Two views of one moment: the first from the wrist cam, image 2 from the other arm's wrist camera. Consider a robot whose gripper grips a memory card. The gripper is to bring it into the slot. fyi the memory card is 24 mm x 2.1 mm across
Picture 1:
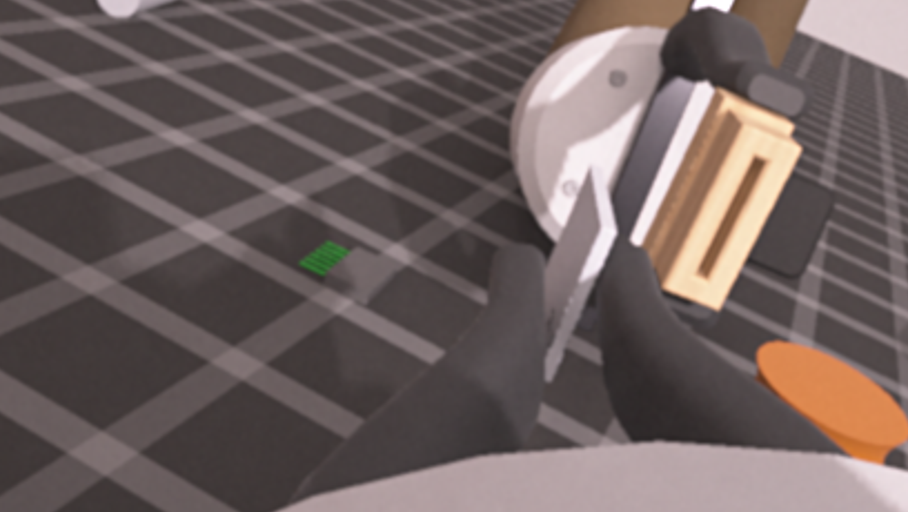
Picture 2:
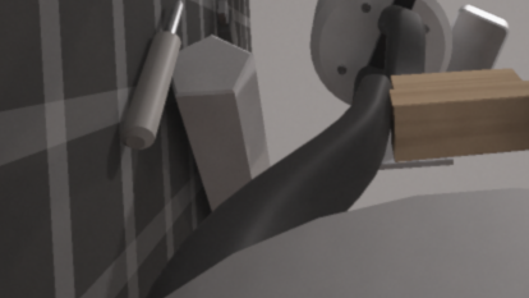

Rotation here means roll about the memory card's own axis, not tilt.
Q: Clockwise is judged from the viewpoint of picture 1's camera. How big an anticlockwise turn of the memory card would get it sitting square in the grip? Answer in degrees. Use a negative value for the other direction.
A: 21

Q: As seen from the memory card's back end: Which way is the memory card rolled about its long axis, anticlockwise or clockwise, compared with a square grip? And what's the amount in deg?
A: 21° clockwise

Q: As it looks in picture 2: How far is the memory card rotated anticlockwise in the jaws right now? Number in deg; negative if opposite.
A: 21

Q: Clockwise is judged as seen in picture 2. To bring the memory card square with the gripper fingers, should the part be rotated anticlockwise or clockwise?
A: clockwise
